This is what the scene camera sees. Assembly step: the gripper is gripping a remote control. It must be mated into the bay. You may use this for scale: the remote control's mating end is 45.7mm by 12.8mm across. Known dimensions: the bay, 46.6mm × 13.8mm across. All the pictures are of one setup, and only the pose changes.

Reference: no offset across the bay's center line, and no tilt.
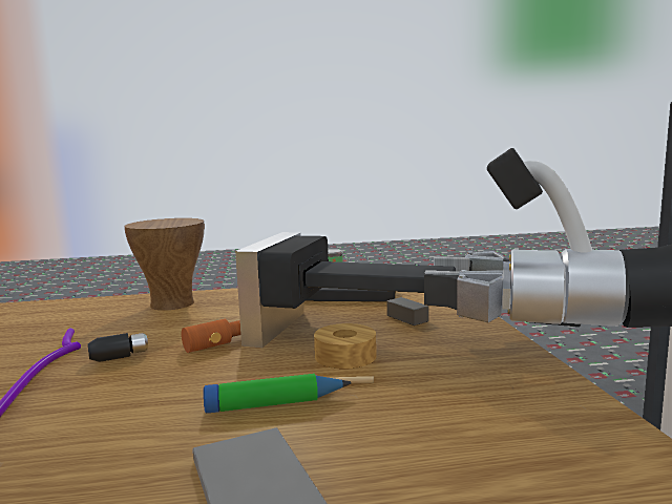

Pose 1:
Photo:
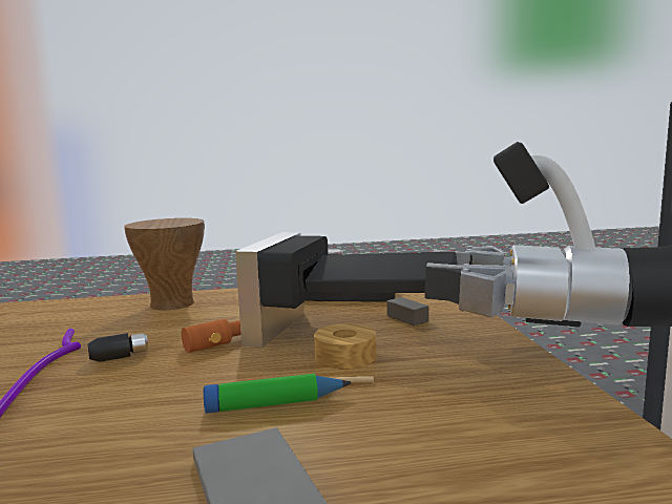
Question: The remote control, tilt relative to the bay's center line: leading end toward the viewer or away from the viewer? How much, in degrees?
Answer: 4° away
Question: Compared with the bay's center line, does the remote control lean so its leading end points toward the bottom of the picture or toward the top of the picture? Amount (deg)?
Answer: 3° down
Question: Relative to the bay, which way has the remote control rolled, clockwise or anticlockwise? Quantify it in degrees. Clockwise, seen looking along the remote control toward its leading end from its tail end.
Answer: 18° anticlockwise
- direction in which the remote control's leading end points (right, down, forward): [-0.93, 0.03, 0.36]

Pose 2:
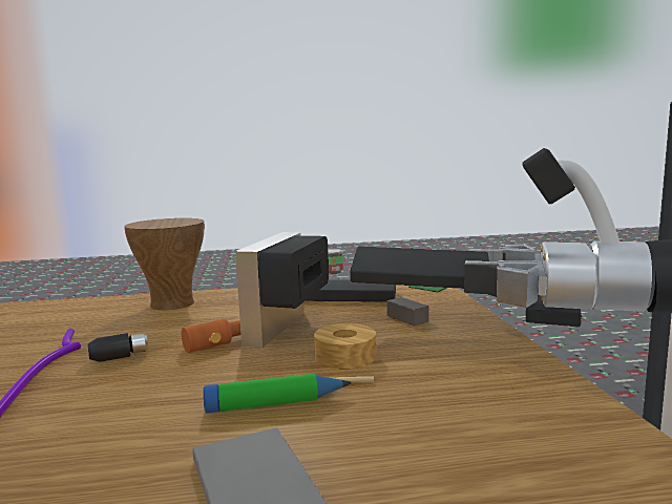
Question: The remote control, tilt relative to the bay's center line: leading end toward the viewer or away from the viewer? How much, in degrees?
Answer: 7° toward
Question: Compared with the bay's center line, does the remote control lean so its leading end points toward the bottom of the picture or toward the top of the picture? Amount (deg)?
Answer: 1° up
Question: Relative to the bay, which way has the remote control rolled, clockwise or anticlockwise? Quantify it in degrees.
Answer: 19° anticlockwise
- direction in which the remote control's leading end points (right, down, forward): [-0.98, -0.04, 0.18]

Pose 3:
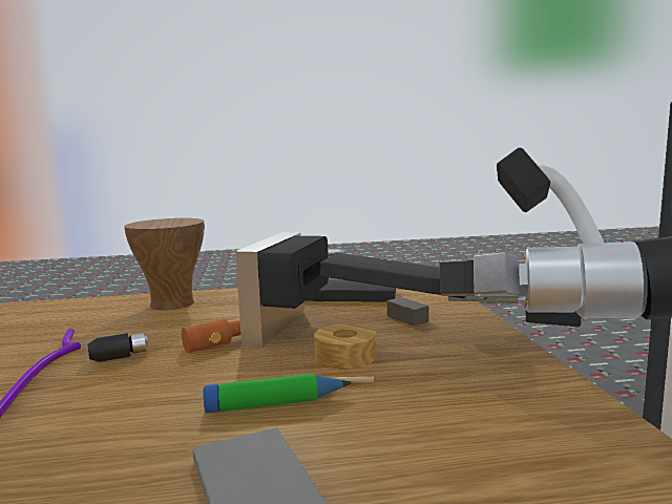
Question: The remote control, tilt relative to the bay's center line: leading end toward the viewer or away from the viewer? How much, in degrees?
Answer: 1° toward
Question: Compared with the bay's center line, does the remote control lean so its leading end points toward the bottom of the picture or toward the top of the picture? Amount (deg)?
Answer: 6° up
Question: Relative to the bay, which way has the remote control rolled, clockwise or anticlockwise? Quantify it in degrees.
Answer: 1° clockwise
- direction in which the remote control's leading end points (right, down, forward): [-0.95, -0.13, 0.28]

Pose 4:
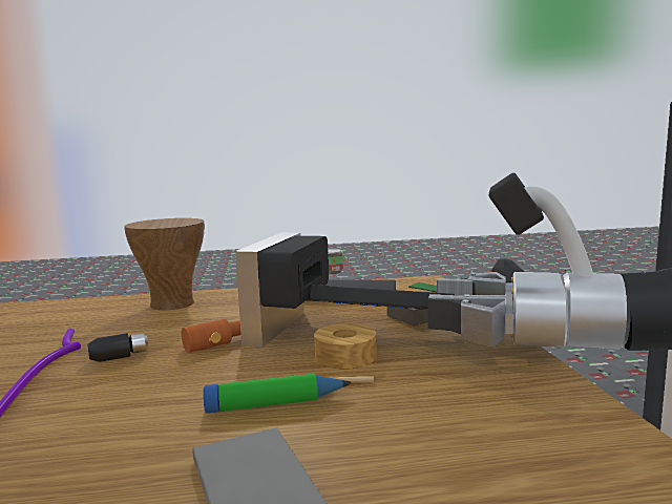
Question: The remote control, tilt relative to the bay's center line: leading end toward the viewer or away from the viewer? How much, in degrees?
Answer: 1° toward
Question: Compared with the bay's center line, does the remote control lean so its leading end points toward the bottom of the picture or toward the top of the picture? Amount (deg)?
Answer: 1° up
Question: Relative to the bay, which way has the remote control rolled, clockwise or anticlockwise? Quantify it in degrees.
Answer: 19° clockwise
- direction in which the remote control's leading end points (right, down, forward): [-0.96, -0.04, 0.28]
